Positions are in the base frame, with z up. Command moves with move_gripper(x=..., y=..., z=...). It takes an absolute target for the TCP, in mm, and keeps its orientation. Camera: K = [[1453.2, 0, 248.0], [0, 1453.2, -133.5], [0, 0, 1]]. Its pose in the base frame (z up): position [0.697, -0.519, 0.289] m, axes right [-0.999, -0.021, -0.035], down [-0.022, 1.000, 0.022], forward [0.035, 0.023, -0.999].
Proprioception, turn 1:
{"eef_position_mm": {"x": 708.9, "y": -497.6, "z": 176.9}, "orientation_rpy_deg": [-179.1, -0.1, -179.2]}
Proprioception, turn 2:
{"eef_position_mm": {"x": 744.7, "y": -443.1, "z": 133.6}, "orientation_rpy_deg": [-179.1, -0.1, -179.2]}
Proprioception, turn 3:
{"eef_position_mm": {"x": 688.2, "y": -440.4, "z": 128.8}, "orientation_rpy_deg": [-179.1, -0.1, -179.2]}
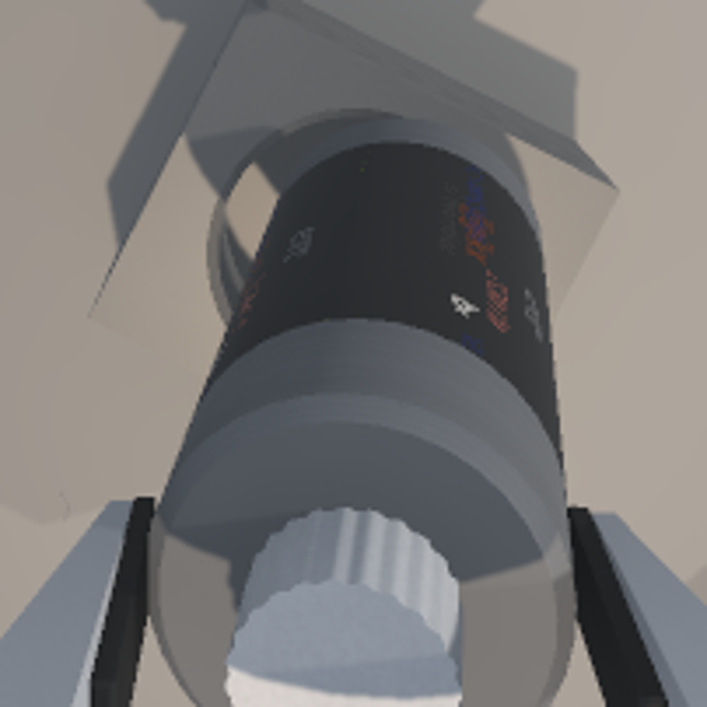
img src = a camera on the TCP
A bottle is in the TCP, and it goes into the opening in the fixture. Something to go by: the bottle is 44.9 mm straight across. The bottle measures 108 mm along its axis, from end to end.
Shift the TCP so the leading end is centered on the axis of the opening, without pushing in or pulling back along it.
move_gripper(x=696.2, y=-436.2, z=128.8)
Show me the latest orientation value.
[-179.1, -0.1, -179.2]
